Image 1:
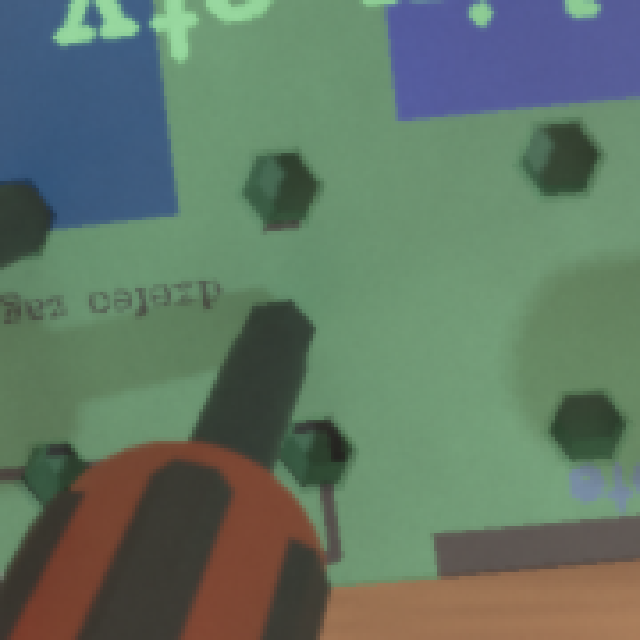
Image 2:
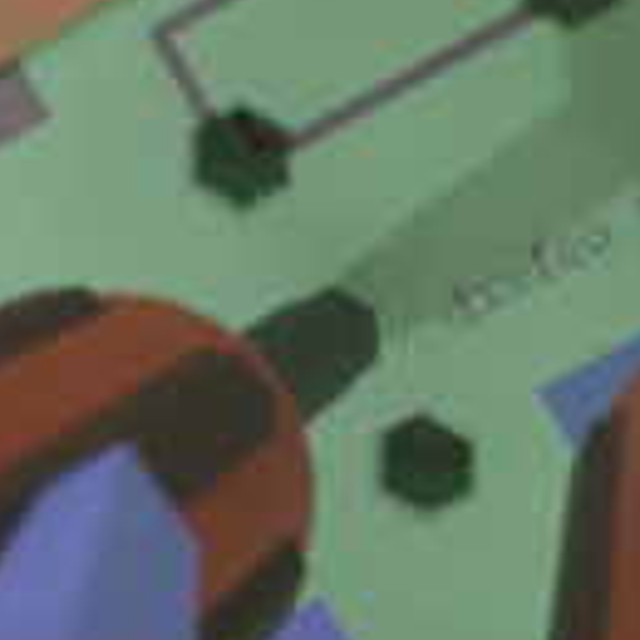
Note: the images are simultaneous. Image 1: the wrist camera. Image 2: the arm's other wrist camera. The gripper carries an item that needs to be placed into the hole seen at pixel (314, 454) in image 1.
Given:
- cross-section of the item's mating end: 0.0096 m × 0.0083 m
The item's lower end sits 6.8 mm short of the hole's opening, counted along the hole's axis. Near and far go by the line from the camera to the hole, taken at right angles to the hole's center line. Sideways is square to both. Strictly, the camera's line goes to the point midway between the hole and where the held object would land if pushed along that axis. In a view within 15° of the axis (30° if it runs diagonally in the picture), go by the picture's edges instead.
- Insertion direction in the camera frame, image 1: [-0.03, -0.23, 0.97]
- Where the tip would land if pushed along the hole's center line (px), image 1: [288, 321]
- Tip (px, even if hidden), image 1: [279, 332]

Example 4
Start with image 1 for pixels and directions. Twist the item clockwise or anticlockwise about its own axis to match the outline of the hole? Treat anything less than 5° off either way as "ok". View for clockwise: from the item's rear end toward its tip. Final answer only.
ok
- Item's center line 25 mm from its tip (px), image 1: [248, 409]

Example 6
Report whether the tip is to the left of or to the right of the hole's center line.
Left

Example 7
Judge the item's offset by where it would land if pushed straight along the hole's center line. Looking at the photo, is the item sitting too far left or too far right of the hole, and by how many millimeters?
Too far left, 2 mm
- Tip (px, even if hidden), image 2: [334, 334]
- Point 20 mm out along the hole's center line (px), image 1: [288, 498]
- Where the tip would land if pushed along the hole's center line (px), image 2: [344, 314]

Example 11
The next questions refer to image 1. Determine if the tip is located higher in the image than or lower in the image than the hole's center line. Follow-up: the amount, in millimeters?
Higher, 17 mm

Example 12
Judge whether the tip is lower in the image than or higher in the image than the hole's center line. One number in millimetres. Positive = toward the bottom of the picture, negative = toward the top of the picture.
-17

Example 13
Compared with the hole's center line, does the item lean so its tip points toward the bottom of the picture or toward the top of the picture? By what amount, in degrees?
Up, 8.5°

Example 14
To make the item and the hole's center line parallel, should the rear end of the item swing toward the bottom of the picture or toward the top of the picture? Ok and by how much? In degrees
Up, 8.5°
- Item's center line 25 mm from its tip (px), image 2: [268, 382]
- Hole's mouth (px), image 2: [241, 158]
